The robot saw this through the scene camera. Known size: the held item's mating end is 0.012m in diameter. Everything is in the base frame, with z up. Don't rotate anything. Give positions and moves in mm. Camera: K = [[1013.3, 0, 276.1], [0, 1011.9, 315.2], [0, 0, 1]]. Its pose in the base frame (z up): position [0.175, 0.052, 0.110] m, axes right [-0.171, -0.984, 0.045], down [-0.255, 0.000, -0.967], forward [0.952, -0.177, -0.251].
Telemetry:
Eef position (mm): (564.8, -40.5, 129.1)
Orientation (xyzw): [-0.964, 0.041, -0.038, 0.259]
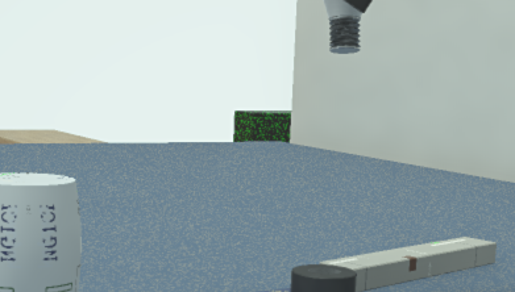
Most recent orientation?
[-0.964, 0.041, -0.038, 0.259]
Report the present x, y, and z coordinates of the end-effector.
(564.8, -40.5, 129.1)
